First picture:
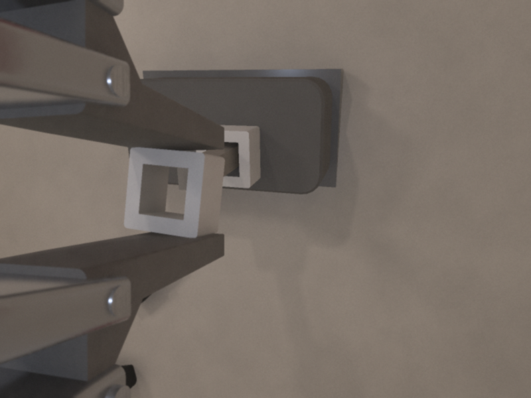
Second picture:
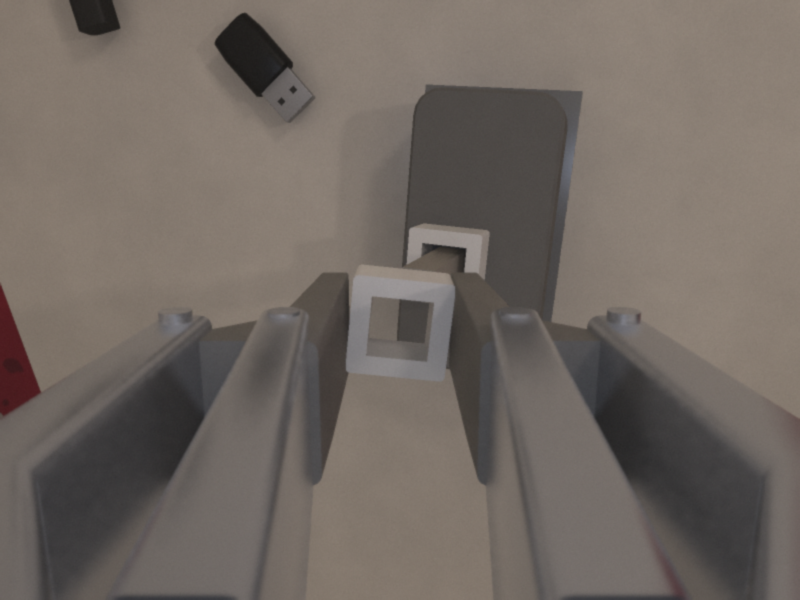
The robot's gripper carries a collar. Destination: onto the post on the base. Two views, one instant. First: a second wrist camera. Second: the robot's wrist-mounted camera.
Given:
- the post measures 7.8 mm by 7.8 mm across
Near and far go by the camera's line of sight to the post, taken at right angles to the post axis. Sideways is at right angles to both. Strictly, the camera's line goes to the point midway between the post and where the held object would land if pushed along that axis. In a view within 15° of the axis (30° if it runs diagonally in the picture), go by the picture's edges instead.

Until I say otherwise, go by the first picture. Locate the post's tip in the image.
(189, 178)
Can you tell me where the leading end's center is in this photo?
(187, 191)
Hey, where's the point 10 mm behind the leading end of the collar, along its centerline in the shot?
(168, 191)
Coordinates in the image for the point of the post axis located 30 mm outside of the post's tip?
(131, 211)
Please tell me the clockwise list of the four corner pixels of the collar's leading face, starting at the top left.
(158, 151), (225, 157), (218, 233), (151, 223)
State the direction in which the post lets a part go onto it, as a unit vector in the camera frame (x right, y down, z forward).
[0.28, -0.31, 0.91]
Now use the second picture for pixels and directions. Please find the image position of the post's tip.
(416, 285)
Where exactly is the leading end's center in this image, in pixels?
(399, 313)
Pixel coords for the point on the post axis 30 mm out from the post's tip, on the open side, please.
(374, 314)
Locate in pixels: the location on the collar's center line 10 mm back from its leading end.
(399, 325)
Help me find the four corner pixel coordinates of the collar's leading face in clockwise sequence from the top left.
(358, 263), (451, 273), (440, 362), (349, 353)
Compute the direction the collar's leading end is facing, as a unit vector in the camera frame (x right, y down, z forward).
[0.00, -0.23, 0.97]
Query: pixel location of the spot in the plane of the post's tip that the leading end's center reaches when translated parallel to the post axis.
(412, 303)
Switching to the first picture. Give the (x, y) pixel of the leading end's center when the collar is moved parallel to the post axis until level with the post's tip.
(203, 181)
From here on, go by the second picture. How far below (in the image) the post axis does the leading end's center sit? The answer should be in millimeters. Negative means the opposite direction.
4.6
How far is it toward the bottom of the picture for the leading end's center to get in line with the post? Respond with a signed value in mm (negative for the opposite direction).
-4.6
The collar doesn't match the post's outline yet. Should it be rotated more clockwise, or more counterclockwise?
It should be rotated more counterclockwise.
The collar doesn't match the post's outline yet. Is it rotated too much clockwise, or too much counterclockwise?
It's rotated too much clockwise.
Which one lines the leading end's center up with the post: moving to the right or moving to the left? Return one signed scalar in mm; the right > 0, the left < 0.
1.0
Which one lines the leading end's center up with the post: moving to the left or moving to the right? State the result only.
Right
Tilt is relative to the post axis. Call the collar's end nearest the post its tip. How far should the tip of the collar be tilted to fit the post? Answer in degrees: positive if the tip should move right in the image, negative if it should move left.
+17.0°
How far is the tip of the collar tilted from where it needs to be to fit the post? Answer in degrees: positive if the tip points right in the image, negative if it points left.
-17.0°
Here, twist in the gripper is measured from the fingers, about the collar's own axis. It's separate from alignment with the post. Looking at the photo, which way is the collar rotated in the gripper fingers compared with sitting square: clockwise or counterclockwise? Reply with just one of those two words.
clockwise
